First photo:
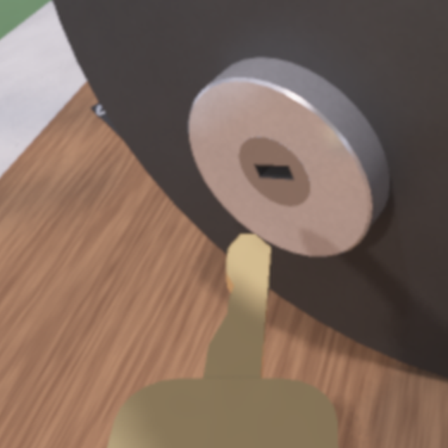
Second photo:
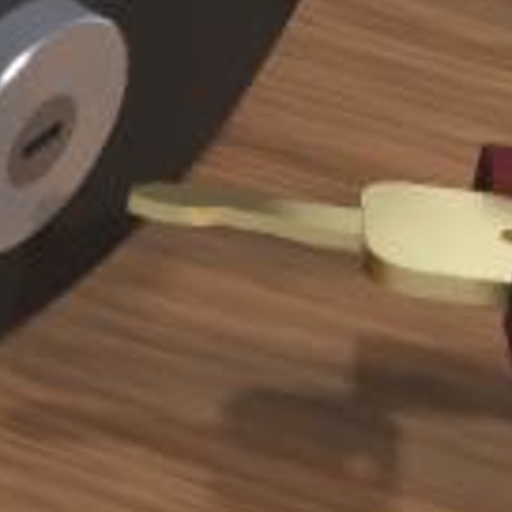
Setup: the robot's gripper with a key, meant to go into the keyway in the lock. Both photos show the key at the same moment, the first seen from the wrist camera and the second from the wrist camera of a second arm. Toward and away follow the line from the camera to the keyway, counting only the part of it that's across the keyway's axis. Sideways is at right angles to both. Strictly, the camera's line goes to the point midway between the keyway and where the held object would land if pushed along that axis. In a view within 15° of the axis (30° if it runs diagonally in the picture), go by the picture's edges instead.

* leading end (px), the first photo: (248,240)
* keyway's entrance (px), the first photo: (274,171)
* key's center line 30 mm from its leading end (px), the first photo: (228,415)
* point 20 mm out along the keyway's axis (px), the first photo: (189,265)
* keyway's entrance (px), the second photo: (41,140)
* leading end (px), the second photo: (129,198)
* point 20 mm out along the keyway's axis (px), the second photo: (179,229)
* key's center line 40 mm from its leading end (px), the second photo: (476,245)
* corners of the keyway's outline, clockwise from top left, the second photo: (23,147), (61,118), (60,134), (22,163)
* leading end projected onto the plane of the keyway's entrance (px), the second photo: (53,149)
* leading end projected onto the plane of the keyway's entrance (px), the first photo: (292,188)
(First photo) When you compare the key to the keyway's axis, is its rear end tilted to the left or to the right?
right
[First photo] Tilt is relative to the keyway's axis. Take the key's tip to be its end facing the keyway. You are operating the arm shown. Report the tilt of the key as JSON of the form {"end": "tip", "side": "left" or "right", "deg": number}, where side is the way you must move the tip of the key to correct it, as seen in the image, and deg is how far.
{"end": "tip", "side": "right", "deg": 19.2}
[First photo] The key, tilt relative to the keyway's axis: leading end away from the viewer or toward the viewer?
away
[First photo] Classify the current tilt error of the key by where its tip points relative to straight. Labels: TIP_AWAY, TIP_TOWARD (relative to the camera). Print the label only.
TIP_AWAY
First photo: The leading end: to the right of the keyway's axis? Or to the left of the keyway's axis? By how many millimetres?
right, 3.6 mm
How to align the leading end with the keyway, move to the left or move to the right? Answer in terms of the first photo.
left
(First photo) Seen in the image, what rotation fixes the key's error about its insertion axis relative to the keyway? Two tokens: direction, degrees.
anticlockwise 19.2
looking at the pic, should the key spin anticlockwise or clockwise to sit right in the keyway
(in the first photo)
anticlockwise
